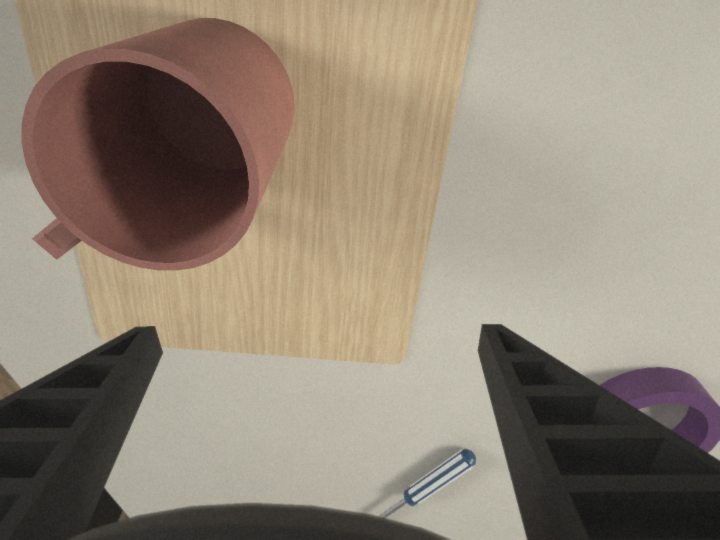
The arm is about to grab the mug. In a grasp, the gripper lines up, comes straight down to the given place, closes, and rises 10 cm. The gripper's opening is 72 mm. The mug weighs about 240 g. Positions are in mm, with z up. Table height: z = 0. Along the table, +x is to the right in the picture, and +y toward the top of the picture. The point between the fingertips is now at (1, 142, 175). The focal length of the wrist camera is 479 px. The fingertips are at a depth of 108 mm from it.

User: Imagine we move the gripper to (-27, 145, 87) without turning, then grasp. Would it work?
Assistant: Yes

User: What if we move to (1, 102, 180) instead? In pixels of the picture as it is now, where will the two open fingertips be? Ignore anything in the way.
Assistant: (187, 467) and (462, 466)

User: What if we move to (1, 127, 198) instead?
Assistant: (133, 472) and (494, 470)

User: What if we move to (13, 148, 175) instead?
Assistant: (209, 317) and (540, 315)

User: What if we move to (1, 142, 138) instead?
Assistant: (205, 255) and (452, 253)

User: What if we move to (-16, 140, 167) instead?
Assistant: (106, 322) and (403, 320)

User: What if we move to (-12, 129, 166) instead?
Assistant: (133, 357) and (414, 355)
